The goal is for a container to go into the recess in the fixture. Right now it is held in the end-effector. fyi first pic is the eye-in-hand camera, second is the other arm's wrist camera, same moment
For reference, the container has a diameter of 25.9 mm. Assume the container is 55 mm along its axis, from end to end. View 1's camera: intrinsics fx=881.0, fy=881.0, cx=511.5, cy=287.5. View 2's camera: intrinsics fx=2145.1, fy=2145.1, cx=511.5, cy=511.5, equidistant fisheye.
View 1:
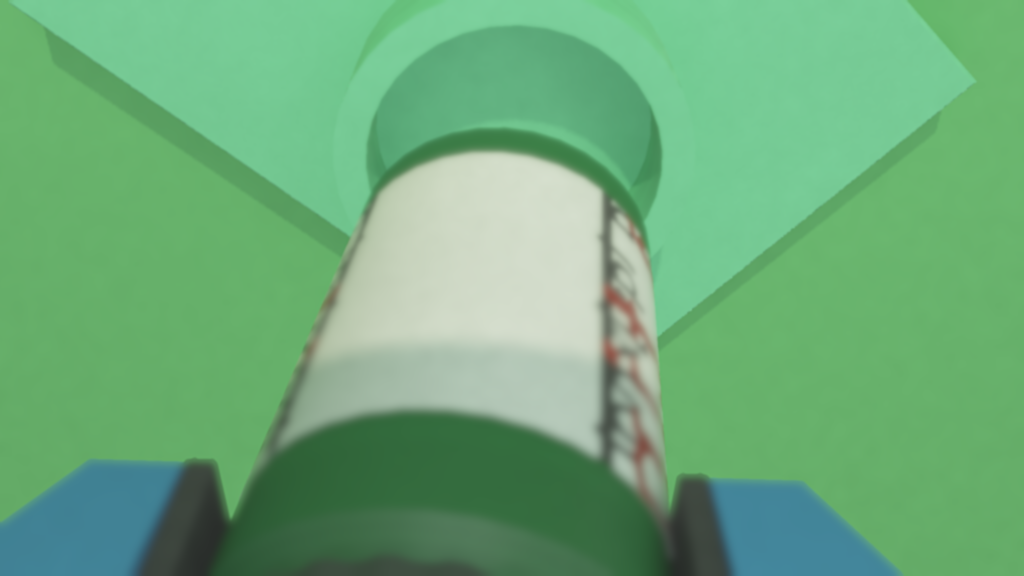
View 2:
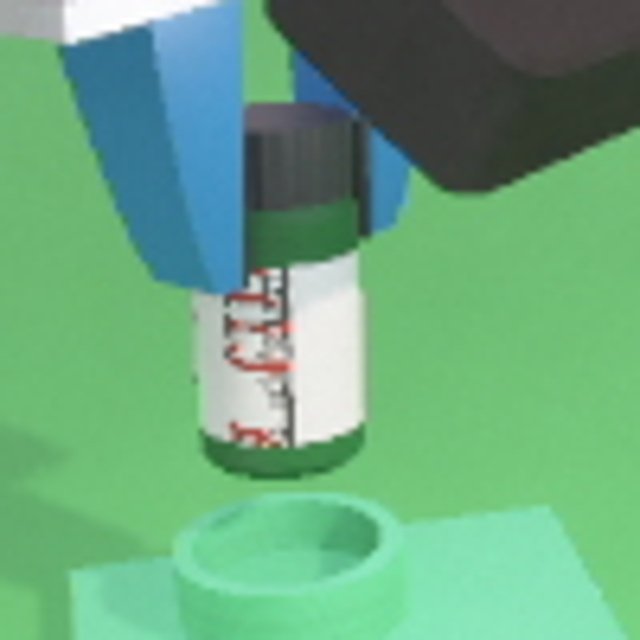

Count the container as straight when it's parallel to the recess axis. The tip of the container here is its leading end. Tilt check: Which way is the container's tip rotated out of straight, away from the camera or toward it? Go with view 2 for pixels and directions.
The tip is rotated 4.6° toward the camera.

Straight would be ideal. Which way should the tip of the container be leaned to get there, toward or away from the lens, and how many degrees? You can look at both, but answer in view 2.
Away from the lens, 4.6°

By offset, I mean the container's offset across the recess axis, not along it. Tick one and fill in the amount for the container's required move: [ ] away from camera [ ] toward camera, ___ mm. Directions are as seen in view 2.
Toward camera, 0.8 mm

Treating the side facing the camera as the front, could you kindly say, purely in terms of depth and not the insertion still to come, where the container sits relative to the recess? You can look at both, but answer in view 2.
Behind it

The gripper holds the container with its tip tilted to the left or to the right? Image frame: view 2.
The tip is tilted to the left.

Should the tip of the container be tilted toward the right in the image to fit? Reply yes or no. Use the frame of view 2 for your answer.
yes

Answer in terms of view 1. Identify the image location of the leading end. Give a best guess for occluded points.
(504, 247)

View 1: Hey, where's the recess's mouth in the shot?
(514, 171)

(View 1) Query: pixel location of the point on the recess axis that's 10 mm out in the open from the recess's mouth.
(514, 220)

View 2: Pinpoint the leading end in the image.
(282, 456)

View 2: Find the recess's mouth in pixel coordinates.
(286, 541)

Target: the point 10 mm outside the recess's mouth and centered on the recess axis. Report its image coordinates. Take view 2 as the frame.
(281, 485)

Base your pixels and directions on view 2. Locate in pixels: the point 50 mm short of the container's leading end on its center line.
(271, 146)

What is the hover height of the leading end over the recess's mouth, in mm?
14.7 mm

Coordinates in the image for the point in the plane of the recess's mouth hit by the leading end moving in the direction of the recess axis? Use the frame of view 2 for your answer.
(290, 539)

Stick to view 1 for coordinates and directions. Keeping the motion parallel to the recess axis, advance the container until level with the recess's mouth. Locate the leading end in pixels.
(505, 171)

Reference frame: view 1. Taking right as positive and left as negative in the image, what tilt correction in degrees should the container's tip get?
-5.1°

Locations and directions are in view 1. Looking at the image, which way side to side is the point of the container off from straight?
Right
